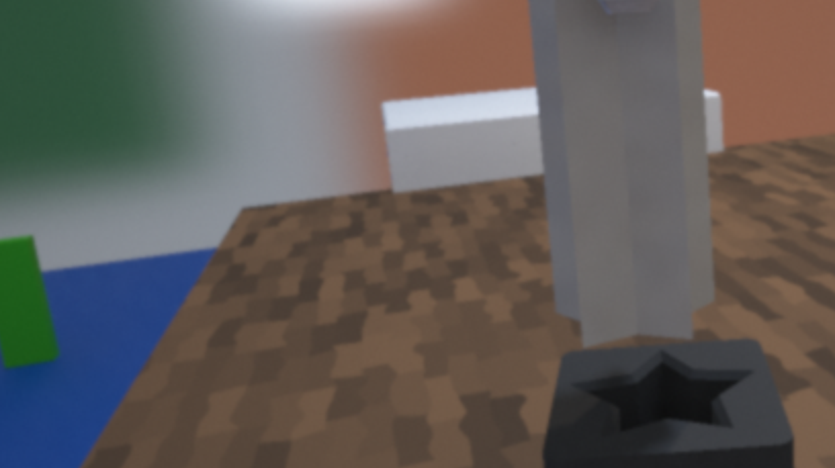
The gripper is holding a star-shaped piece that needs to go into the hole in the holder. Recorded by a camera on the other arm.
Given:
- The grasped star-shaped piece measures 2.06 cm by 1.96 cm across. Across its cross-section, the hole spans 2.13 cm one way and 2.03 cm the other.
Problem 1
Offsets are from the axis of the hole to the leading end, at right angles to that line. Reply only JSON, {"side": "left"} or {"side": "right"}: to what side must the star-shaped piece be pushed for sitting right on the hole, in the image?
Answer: {"side": "right"}
